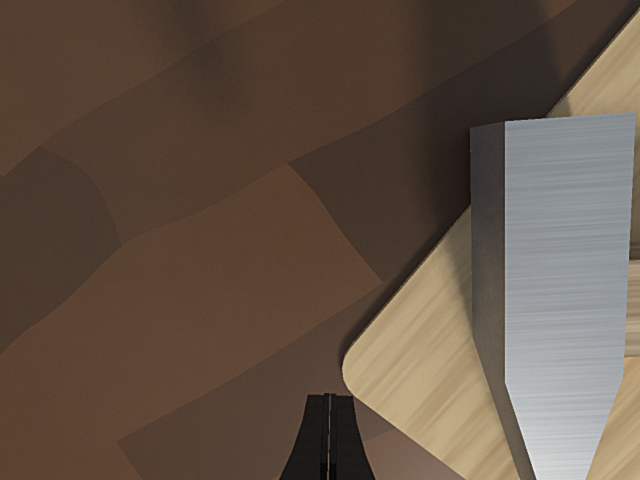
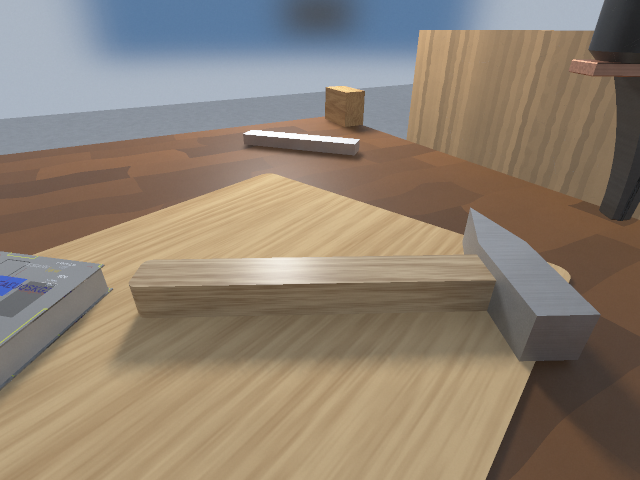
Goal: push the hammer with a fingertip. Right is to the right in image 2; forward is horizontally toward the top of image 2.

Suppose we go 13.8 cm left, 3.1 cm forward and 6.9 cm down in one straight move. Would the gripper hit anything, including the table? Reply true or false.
true
